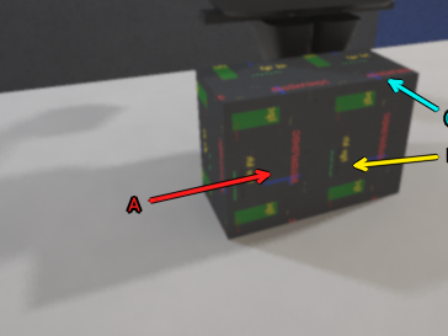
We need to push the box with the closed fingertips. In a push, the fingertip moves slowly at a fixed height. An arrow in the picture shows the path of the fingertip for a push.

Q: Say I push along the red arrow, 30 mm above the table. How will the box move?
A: It slides, and turns counterclockwise by about 5° (seen from above).
